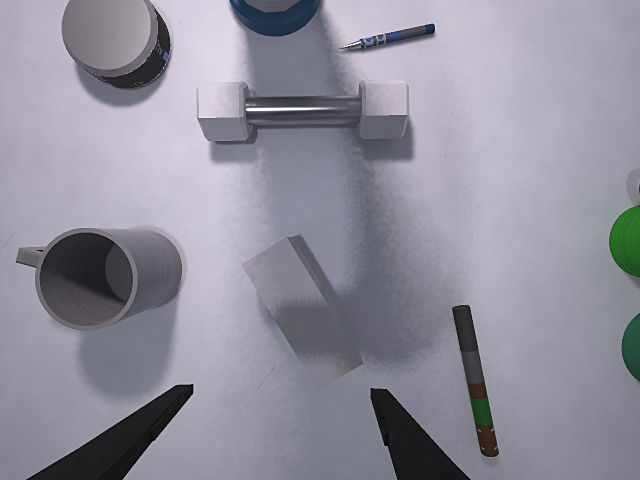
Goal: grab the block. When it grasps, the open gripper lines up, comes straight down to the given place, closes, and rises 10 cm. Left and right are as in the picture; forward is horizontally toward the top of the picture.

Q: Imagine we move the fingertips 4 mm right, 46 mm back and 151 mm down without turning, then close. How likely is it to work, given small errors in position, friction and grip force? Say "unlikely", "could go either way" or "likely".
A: unlikely

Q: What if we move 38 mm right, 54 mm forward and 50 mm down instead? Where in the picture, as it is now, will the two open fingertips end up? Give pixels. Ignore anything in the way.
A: (286, 264) and (422, 266)

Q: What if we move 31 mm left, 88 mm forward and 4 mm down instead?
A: (130, 200) and (303, 203)

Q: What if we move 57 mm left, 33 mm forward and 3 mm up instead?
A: (67, 318) and (246, 321)

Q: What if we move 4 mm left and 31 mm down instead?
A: (206, 364) and (355, 367)

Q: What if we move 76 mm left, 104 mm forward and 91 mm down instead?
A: (133, 190) and (247, 192)

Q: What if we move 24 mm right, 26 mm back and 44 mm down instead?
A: (261, 400) and (400, 403)
